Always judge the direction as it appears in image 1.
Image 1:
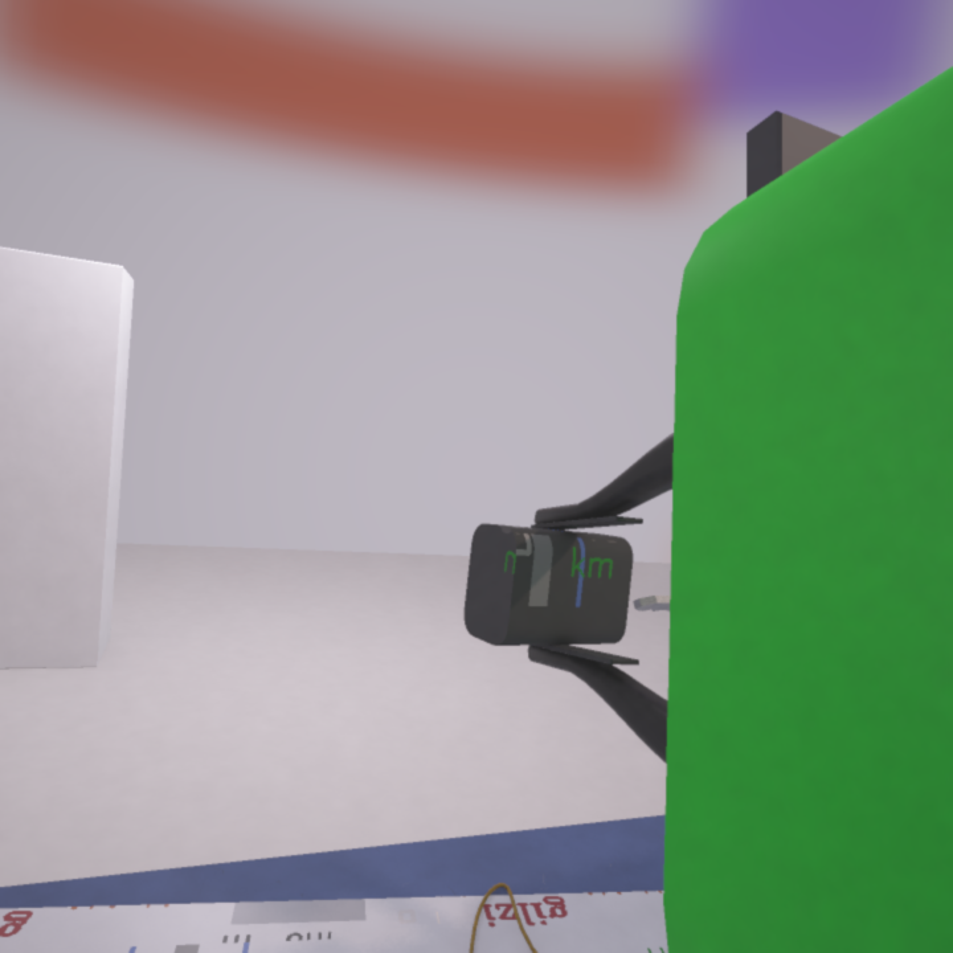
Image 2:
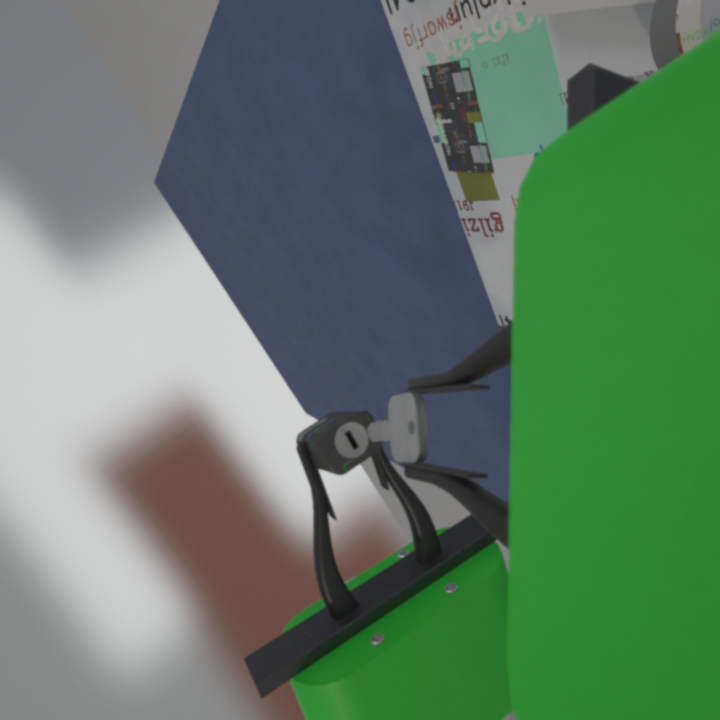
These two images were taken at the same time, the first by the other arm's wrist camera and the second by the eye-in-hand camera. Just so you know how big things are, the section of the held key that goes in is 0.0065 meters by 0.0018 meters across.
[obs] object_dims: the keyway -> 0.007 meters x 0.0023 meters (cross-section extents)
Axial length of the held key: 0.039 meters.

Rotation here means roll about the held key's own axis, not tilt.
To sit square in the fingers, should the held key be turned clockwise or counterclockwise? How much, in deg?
counterclockwise, 6°
